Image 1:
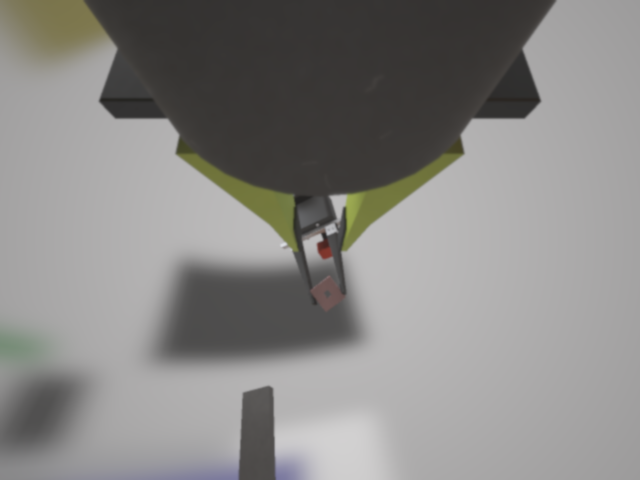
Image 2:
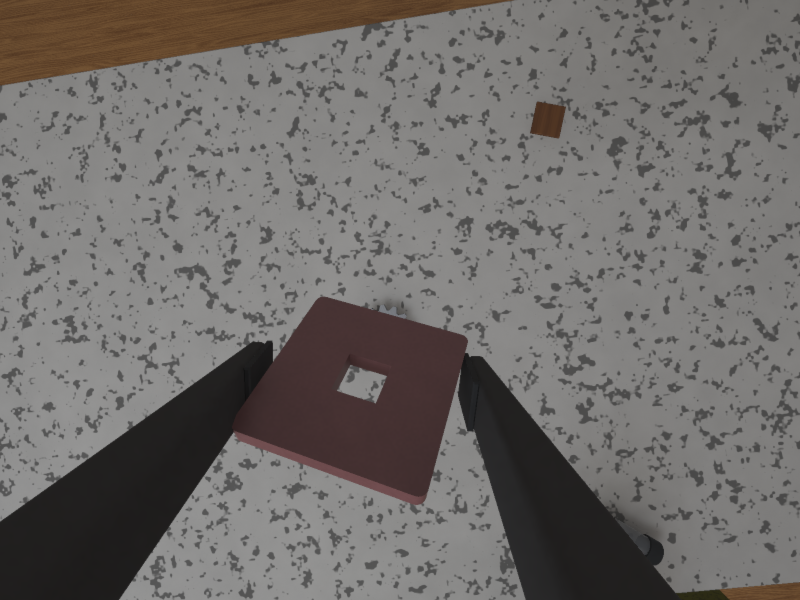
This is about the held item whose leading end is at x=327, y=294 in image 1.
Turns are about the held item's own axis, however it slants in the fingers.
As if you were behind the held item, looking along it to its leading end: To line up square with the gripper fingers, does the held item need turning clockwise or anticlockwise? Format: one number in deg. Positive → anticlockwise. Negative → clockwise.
+16
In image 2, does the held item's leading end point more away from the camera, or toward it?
Away
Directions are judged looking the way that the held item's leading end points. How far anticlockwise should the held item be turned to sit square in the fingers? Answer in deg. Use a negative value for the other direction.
+16
